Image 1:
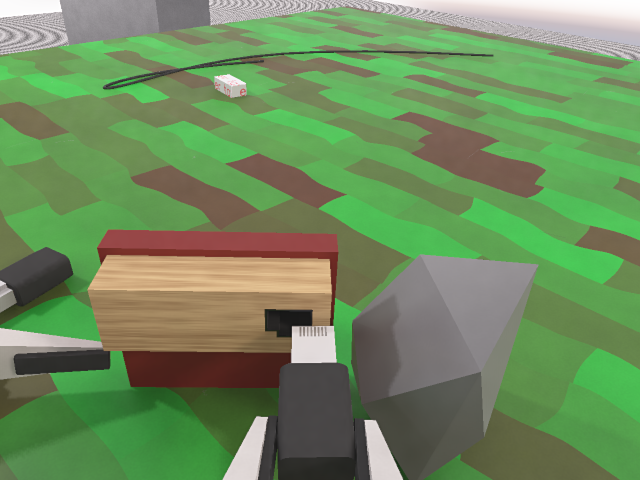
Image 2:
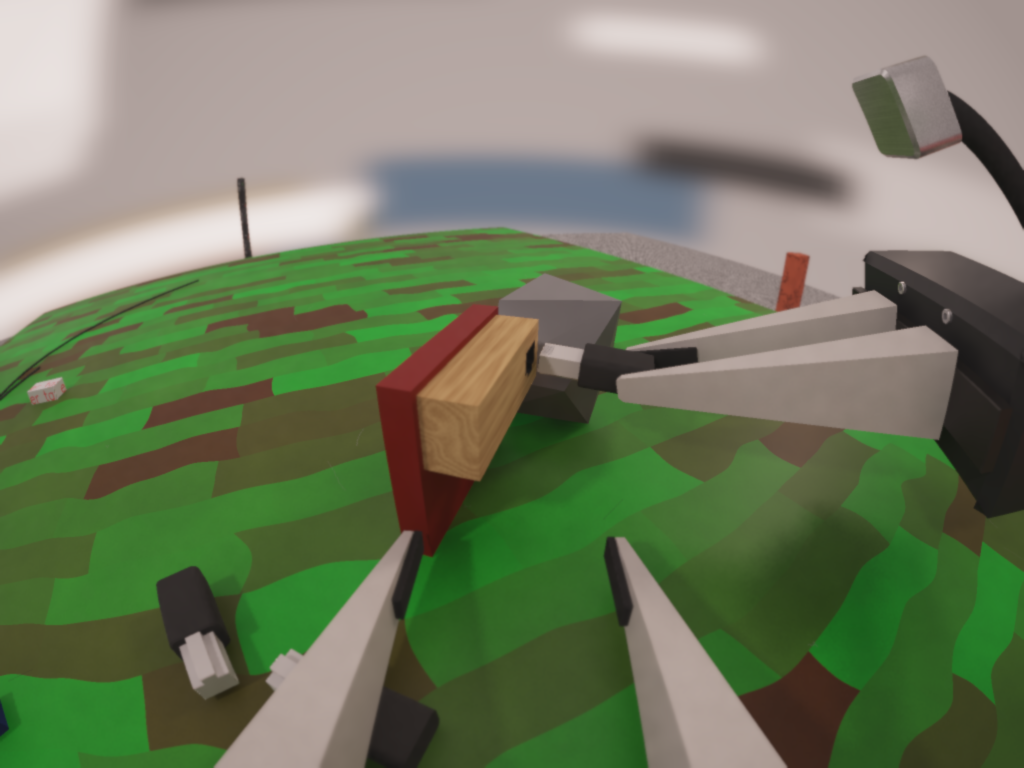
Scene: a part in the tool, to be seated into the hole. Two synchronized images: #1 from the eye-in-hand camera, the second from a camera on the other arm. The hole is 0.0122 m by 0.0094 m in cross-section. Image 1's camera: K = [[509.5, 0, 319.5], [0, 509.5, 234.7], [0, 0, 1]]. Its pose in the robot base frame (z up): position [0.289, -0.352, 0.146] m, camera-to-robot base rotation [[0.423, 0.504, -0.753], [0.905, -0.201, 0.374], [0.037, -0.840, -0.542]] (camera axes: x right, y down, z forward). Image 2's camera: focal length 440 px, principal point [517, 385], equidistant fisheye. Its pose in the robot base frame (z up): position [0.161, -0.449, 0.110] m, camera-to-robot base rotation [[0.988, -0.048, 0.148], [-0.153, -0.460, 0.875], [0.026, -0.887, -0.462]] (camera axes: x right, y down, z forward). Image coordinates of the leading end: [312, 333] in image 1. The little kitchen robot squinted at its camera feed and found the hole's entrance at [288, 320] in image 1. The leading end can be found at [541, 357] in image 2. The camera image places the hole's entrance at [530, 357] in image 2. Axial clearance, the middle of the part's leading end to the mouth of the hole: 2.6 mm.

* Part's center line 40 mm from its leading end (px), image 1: [316, 469]
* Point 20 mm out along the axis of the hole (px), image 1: [286, 375]
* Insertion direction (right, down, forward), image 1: [-0.02, -0.54, 0.84]
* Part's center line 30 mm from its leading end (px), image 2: [622, 371]
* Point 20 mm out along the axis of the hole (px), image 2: [586, 364]
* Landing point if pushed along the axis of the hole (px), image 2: [534, 356]
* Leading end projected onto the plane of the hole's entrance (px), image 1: [312, 327]
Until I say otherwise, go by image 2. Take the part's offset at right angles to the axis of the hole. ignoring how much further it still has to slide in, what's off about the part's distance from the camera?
it's too far
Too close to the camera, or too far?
Too far.
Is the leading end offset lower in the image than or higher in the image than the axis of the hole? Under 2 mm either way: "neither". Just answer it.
neither
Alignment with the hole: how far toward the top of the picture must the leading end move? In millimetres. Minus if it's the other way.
-0.6
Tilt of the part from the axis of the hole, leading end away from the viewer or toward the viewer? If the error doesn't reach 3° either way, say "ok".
ok
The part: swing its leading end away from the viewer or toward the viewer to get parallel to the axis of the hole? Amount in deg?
Away, 2°
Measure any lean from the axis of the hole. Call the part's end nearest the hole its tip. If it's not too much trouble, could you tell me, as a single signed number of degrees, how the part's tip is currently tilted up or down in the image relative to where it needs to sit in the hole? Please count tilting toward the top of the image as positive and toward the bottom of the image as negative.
+2°
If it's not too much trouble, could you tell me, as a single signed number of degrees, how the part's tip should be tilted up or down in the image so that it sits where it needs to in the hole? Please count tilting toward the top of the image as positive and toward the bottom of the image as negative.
-2°
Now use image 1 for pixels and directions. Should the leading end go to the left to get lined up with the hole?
Yes
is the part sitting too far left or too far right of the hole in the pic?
too far right
